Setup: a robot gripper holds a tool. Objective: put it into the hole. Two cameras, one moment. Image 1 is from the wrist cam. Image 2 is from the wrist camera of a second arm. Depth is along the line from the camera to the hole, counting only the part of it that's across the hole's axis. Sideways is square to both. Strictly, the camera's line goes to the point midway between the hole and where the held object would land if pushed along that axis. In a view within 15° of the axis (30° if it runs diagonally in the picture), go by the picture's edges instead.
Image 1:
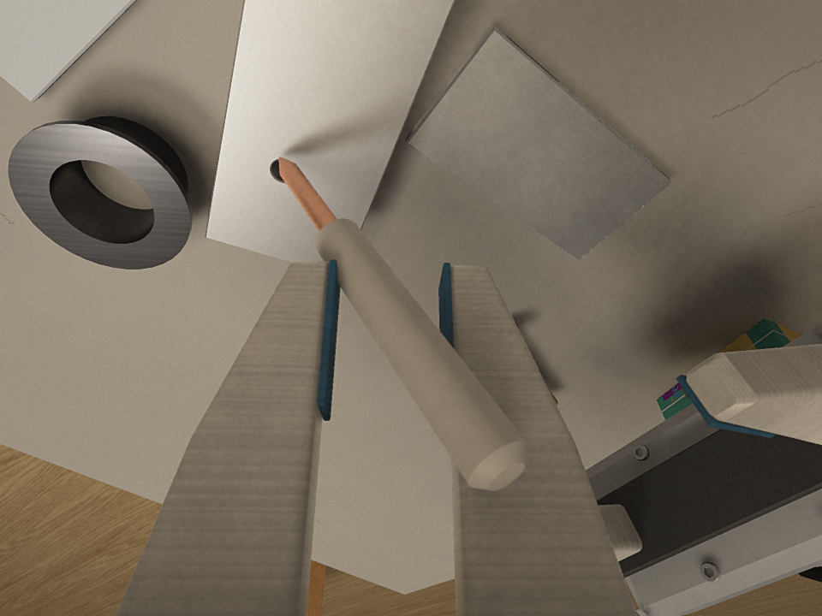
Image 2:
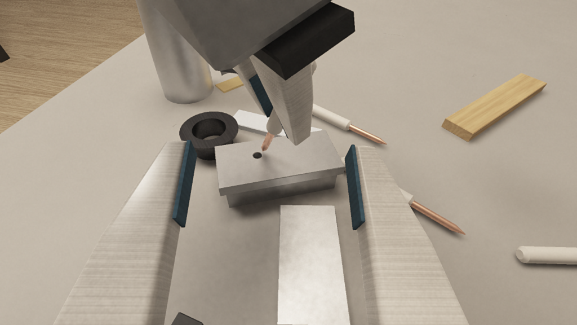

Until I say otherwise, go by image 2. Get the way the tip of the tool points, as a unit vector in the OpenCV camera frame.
[-0.25, 0.32, 0.92]
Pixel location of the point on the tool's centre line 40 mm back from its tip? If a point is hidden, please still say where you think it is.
(275, 125)
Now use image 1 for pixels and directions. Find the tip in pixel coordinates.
(280, 158)
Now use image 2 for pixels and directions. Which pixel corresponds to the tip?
(262, 151)
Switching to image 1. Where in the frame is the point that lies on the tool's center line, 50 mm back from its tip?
(363, 275)
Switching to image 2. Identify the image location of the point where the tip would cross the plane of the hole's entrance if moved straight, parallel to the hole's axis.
(262, 152)
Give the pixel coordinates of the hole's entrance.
(257, 155)
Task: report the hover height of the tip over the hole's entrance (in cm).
0.2 cm
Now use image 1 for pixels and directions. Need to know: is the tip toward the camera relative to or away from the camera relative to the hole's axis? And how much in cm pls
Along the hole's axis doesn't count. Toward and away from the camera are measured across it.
Toward, 0.4 cm
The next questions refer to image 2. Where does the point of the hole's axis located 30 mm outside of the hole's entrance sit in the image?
(254, 120)
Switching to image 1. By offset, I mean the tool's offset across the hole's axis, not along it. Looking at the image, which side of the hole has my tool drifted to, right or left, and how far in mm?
Left, 2 mm
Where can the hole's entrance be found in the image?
(283, 171)
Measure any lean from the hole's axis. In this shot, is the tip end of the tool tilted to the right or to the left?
It's tilted to the left.
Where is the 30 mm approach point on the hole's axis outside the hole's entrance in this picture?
(260, 240)
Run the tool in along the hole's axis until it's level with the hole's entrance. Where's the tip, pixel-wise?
(281, 155)
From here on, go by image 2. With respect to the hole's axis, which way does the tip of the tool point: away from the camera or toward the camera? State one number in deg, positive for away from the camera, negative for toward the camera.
25
